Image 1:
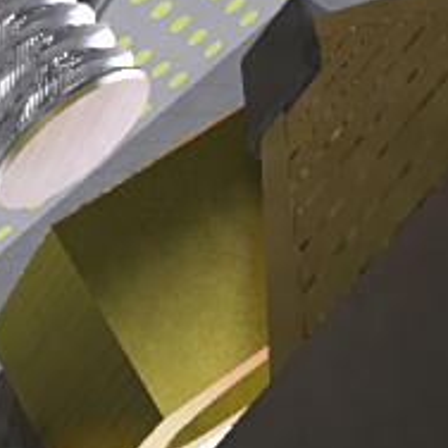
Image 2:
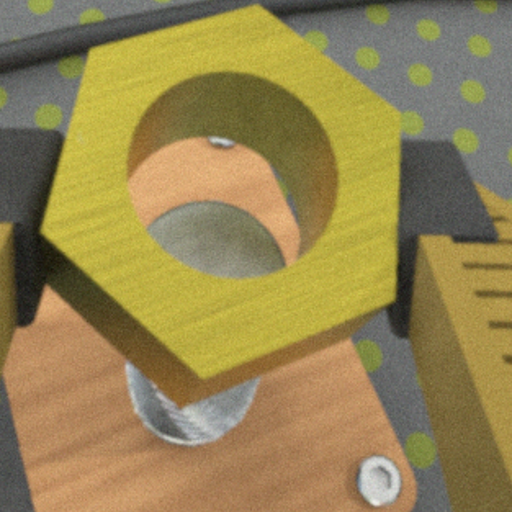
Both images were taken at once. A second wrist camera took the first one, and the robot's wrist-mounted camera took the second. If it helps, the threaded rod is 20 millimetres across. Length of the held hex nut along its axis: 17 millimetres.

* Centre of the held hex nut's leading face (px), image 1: [157, 221]
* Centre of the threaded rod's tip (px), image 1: [76, 143]
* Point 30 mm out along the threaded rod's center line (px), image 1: [284, 397]
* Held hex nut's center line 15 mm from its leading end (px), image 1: [248, 360]
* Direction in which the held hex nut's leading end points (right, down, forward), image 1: [-0.55, -0.71, 0.44]
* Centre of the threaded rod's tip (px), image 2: [207, 275]
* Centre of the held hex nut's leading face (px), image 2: [209, 224]
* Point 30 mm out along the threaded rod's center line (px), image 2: [228, 157]
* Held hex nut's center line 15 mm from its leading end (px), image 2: [230, 175]
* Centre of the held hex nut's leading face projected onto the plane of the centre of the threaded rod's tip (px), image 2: [203, 261]
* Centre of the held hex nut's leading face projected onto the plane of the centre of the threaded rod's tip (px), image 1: [89, 138]

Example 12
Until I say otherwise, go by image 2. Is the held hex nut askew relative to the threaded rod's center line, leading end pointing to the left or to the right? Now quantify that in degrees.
Left, 5 degrees

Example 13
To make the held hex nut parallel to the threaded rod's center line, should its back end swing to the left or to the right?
Left

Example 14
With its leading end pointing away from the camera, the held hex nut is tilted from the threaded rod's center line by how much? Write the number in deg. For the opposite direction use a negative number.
4

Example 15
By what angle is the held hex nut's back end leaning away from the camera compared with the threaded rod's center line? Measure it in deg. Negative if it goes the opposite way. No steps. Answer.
-4

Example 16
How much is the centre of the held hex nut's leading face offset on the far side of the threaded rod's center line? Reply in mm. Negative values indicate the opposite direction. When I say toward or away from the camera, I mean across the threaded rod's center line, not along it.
1.6

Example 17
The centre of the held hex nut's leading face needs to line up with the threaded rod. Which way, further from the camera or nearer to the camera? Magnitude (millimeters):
Nearer, 1.6 mm

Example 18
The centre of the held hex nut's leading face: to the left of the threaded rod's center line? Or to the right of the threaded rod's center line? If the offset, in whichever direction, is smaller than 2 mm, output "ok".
ok

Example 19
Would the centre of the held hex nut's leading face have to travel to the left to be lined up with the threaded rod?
No

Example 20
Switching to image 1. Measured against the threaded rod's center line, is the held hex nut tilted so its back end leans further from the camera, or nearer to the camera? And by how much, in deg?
Nearer, 2 degrees

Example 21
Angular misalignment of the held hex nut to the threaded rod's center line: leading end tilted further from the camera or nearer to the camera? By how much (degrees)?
Further, 2 degrees

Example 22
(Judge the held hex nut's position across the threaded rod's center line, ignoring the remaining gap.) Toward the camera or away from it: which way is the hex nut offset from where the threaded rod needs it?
Away
